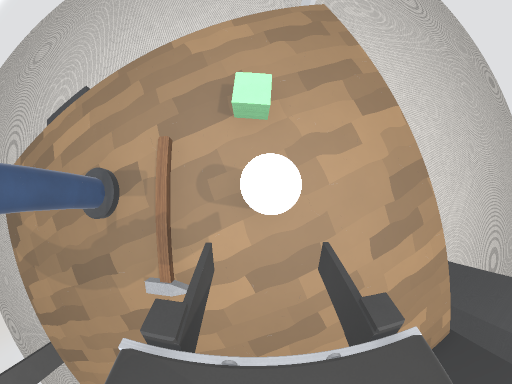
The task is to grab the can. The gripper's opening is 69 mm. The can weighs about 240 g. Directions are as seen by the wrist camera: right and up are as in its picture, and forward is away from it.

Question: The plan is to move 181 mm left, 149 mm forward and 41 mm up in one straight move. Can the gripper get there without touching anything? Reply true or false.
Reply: true

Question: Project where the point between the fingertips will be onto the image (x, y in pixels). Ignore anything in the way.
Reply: (138, 192)

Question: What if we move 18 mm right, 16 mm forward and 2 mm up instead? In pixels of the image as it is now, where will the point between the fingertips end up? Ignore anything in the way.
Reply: (291, 247)

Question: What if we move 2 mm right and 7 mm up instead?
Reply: (271, 247)

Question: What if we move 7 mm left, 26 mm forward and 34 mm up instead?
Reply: (256, 202)

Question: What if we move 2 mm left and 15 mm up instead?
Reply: (264, 235)

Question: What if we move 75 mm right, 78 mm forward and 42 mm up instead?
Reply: (335, 191)

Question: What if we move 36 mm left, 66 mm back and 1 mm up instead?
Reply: (173, 308)

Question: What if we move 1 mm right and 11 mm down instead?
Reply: (269, 274)

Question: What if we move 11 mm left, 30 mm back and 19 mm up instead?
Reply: (248, 239)
